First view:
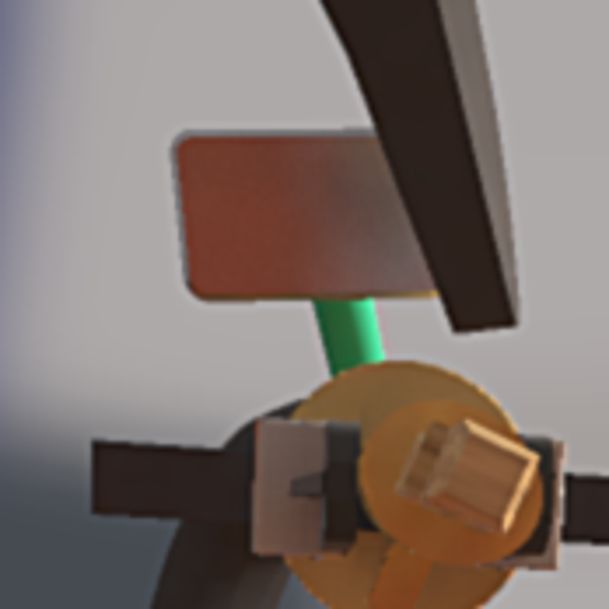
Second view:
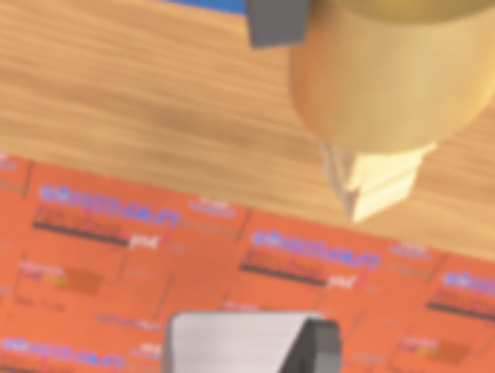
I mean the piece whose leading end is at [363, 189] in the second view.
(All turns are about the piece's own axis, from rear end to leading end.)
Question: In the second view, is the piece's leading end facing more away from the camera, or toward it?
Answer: Away

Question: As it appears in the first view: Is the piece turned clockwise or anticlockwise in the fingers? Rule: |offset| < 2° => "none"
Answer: Clockwise
